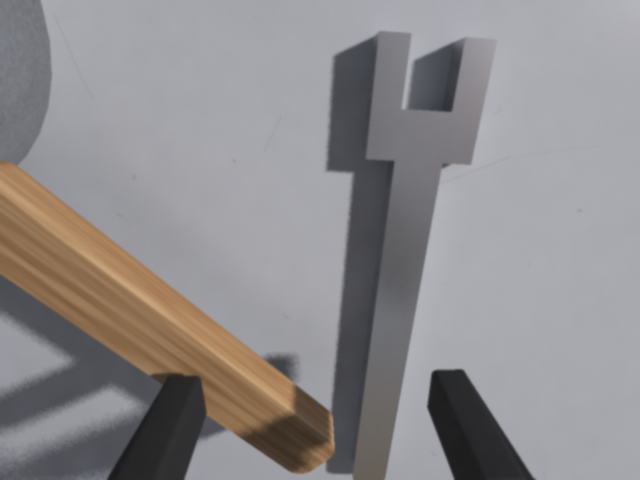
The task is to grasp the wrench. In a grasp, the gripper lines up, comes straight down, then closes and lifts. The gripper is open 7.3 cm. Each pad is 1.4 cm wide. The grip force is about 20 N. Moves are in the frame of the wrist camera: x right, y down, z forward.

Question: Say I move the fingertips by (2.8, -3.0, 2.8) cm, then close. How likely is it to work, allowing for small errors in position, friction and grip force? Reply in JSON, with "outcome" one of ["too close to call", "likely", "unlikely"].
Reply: {"outcome": "likely"}

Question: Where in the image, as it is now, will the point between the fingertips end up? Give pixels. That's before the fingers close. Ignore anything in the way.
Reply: (385, 288)

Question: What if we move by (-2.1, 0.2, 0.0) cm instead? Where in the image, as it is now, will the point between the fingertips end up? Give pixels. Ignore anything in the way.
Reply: (251, 397)

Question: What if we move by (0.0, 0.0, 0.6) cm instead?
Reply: (317, 384)

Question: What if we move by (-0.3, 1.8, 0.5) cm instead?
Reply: (309, 438)
